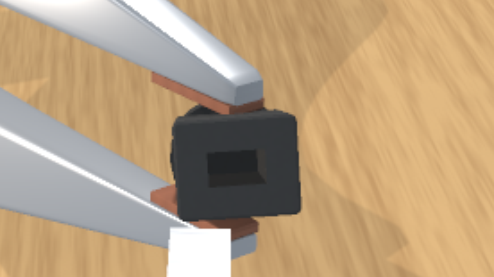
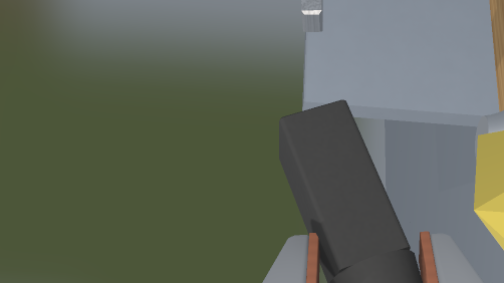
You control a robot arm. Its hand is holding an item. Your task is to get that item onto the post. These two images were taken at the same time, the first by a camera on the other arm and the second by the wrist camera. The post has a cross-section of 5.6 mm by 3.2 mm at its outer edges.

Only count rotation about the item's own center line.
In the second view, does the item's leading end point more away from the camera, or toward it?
away
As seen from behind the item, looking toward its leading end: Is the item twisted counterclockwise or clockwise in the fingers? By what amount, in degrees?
clockwise, 5.0°
